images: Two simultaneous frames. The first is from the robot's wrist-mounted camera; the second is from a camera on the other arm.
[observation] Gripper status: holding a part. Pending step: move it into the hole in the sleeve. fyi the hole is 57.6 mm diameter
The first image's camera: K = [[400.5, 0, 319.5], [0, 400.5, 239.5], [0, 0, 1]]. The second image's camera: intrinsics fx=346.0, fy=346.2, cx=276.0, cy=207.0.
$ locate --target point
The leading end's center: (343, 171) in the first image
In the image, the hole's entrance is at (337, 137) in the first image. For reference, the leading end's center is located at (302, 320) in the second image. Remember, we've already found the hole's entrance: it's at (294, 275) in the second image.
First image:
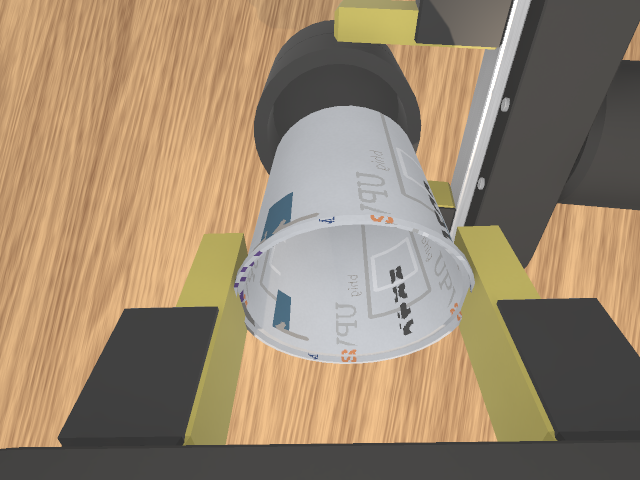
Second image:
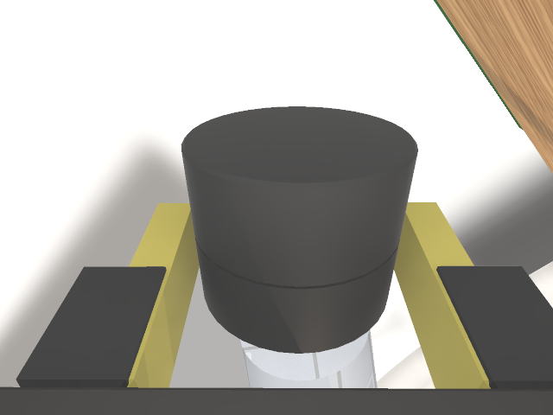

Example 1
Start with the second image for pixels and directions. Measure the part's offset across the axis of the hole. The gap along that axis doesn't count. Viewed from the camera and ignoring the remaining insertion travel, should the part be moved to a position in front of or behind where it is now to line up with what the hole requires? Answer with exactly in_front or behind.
behind

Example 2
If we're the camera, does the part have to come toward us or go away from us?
away from us

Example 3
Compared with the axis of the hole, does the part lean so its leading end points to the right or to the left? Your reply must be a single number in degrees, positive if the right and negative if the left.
-8

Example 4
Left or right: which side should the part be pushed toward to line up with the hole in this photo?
left

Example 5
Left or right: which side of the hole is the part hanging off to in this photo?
right
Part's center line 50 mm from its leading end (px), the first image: (350, 274)
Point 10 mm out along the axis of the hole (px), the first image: (337, 148)
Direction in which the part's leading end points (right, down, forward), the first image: [0.00, -0.72, 0.70]
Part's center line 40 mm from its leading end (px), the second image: (312, 380)
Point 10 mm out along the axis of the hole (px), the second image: (294, 295)
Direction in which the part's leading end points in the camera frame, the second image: [-0.15, -0.86, -0.49]
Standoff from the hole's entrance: 22.1 mm
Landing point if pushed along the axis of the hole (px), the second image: (304, 279)
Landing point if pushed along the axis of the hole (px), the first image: (341, 145)
